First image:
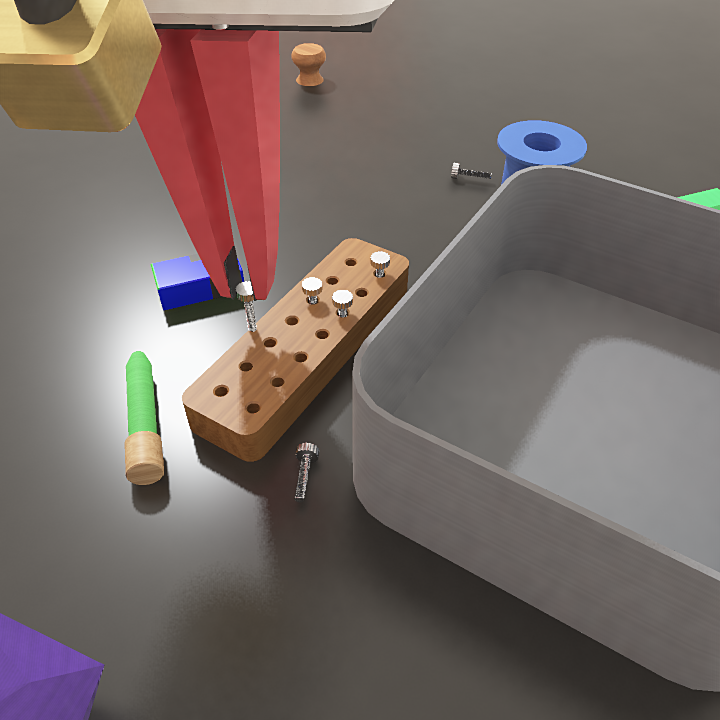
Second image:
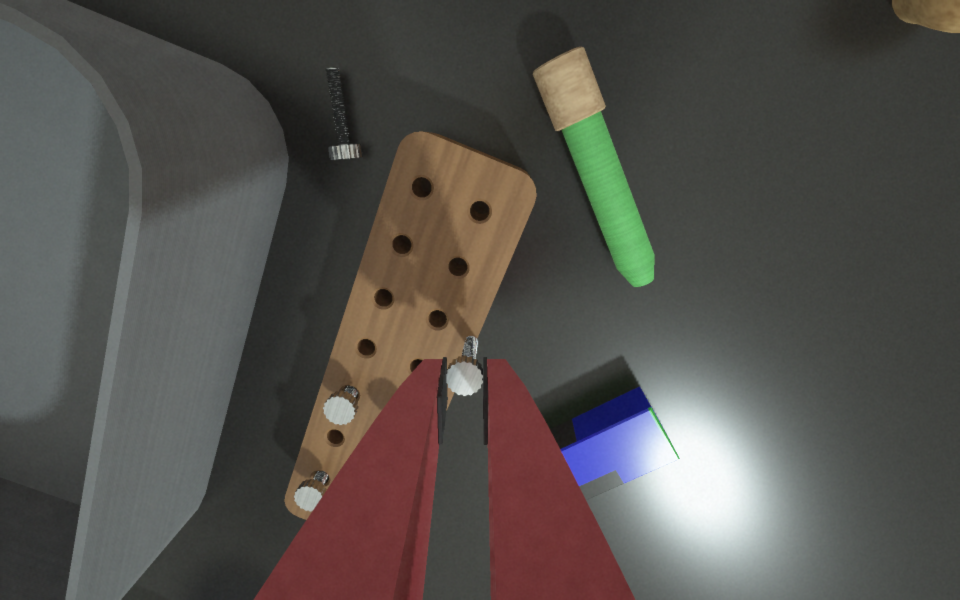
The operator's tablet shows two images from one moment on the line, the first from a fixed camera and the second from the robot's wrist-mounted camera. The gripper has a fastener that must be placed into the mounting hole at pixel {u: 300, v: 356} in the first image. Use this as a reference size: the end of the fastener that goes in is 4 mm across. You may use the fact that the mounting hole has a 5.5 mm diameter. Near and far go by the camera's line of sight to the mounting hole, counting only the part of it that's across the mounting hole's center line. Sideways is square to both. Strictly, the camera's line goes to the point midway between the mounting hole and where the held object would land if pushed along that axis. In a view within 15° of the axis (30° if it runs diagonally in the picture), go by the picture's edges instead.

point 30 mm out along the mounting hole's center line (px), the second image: x=351, y=336
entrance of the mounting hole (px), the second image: x=382, y=298
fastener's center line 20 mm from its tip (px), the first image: x=247, y=296
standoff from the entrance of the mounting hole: 0.1 mm
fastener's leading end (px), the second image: x=471, y=341
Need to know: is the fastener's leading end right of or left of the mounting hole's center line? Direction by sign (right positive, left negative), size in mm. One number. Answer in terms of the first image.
-20.2
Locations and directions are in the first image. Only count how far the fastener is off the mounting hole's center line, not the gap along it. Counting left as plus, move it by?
-20.2 mm
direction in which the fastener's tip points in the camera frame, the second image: [0.06, -0.30, 0.95]
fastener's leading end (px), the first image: x=252, y=329
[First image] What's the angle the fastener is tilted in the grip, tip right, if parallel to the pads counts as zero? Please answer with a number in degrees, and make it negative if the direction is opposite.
-3
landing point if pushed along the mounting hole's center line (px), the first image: x=252, y=329
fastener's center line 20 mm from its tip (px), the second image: x=465, y=370
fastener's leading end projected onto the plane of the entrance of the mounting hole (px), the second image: x=471, y=341
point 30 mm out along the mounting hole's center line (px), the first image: x=296, y=306
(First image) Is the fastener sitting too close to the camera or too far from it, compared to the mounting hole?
Too far
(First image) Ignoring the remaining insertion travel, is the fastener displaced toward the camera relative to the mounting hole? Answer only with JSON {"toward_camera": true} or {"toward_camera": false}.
{"toward_camera": false}
